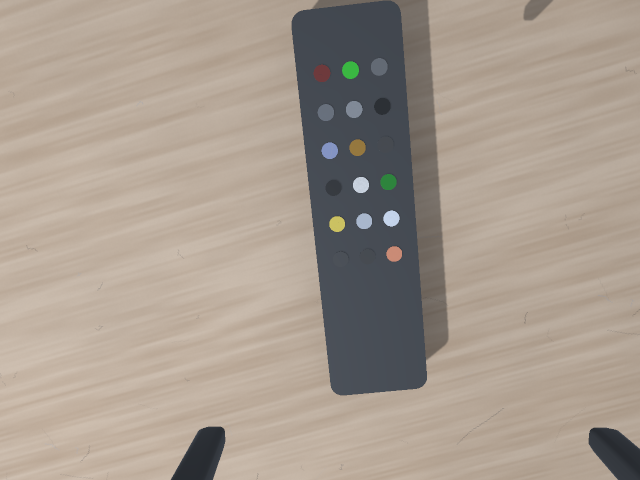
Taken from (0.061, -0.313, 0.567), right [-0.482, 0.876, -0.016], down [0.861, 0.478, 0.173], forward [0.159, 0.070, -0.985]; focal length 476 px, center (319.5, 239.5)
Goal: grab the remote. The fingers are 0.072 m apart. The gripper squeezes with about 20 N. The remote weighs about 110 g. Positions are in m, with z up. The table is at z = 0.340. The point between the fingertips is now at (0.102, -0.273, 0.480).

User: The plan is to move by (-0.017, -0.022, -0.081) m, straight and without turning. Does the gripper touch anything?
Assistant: No.
